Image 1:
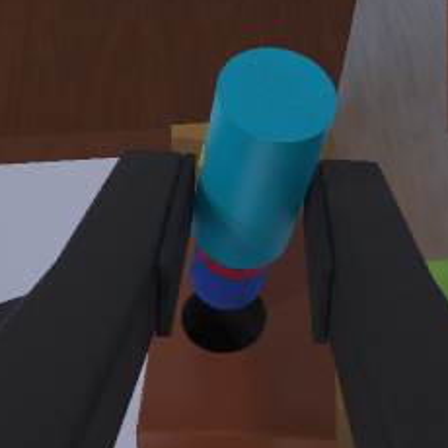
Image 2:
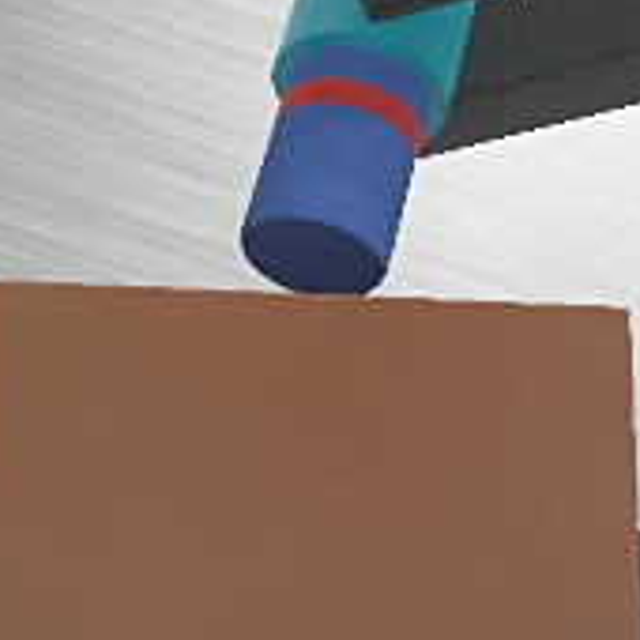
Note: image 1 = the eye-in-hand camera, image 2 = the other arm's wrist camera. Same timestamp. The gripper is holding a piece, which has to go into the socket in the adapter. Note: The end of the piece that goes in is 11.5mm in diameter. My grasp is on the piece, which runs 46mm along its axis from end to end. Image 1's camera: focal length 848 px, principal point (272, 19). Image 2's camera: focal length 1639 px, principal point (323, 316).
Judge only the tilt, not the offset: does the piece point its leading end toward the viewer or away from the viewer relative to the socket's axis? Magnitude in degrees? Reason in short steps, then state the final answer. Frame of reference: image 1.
If it were straight, the piece would be seen about 40° from end-on
It's seen about 28° from end-on
Its back end leans 40 - 28 = 12° toward the viewer, so its leading end points away from the viewer
=> away, 12°
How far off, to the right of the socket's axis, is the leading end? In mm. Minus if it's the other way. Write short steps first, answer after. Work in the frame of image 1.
Leading end at (226, 276), socket at (223, 315)
Gap along the axis ≈ 7.3 mm
Pushed straight in, it lands at (225, 306)
Its miss has a component of 1.1 px to the right
Scale that way ≈ 6.23 px/mm
Offset = 1.1 / 6.23 = 0.2 mm
=> +0.2
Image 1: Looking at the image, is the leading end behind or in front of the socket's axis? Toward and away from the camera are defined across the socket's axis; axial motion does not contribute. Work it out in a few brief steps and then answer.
Image 1: leading end at (226, 276), socket at (223, 315)
Image 2: leading end at (312, 259), socket at (332, 351)
Let g be the gap along the axis, d the offset away from image 1's camera, and s the offset to the right in image 1
s ≈ 0.2 mm
In image 1 it looks 5.8 mm out along the axis: 0.6 g + 0.8 d = 5.8
In image 2 it looks 6.8 mm out along the axis: 0.93 g + 0.02 d - 0.36 s = 6.8
Solving: g = 7.4 mm, d = 1.7 mm
=> behind
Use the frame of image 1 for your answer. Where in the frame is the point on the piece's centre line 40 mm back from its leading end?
(269, 121)
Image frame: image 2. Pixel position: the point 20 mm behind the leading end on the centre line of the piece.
(369, 55)
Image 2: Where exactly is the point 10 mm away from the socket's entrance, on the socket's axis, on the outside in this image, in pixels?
(336, 227)
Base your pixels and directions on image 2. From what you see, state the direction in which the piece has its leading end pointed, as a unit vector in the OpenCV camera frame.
[-0.23, 0.84, -0.49]
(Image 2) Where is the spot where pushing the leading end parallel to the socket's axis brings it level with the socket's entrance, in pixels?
(308, 350)
